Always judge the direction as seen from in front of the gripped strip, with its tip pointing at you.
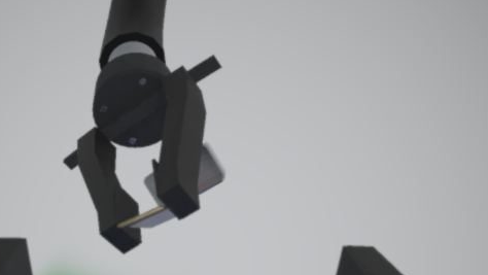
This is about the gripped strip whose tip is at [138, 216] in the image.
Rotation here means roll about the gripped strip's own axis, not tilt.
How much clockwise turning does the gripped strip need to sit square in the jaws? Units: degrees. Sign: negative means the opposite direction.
-7
